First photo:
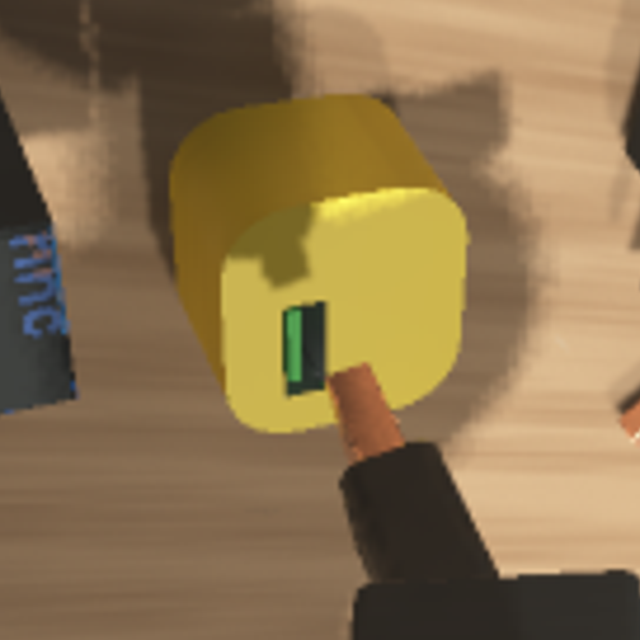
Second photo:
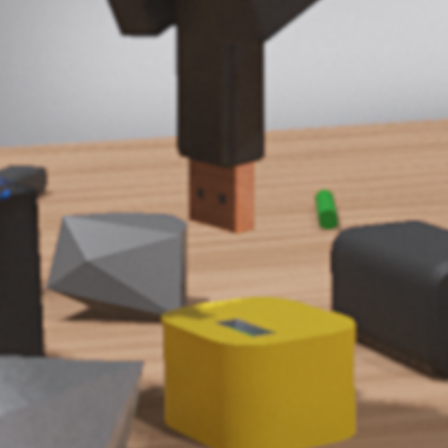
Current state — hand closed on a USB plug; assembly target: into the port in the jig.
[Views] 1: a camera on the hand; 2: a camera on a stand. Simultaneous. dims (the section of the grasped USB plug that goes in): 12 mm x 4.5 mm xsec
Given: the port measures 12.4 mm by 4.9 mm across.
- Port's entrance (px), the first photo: (304, 349)
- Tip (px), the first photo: (355, 407)
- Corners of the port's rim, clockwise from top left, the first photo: (282, 308), (326, 299), (326, 389), (283, 398)
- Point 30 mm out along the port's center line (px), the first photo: (405, 538)
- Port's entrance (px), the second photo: (244, 327)
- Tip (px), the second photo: (221, 225)
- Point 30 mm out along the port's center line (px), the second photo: (240, 153)
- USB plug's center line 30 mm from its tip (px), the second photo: (219, 53)
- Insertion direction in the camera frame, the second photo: [0.04, 0.99, 0.14]
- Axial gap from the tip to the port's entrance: 16.8 mm
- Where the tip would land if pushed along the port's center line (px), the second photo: (223, 320)
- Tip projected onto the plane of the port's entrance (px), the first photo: (300, 307)

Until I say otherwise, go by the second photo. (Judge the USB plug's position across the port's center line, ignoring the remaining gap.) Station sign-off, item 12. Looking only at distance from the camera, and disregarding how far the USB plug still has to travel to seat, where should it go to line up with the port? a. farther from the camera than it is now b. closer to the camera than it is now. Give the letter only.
b

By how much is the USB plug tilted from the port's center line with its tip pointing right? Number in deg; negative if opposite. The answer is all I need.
-1

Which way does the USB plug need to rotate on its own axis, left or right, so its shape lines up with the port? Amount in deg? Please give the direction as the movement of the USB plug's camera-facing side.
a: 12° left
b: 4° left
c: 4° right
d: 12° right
a
